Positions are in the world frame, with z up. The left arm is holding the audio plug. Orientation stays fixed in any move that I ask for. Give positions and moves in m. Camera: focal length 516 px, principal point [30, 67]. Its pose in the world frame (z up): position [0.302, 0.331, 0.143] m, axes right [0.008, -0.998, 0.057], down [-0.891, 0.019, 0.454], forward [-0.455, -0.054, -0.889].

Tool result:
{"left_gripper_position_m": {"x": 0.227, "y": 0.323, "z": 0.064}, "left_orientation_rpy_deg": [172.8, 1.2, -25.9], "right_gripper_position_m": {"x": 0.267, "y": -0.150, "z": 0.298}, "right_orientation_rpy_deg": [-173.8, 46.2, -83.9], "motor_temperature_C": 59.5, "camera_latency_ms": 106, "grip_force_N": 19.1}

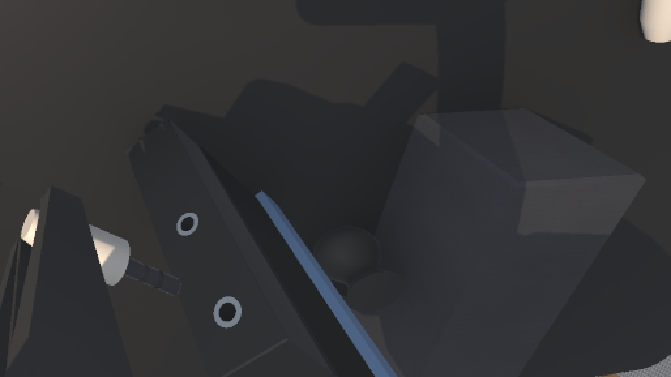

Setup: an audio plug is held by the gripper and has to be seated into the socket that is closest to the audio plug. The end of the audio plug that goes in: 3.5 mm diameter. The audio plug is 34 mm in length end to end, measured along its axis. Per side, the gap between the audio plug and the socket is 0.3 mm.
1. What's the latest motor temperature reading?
59.5 C

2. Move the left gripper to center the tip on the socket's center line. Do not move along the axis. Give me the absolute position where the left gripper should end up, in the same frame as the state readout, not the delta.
{"x": 0.229, "y": 0.321, "z": 0.063}

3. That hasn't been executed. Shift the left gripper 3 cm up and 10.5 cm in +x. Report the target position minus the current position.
{"x": 0.105, "y": 0.000, "z": 0.030}
